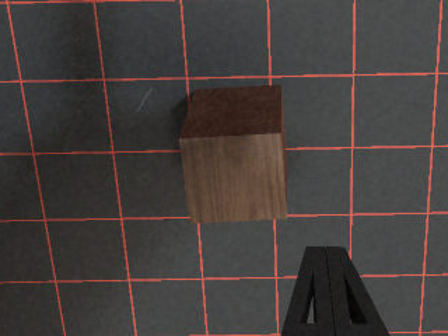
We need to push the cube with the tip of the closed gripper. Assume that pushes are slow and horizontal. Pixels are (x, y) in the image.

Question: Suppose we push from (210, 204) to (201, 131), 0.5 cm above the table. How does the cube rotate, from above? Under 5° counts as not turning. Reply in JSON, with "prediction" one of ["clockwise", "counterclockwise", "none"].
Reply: {"prediction": "clockwise"}
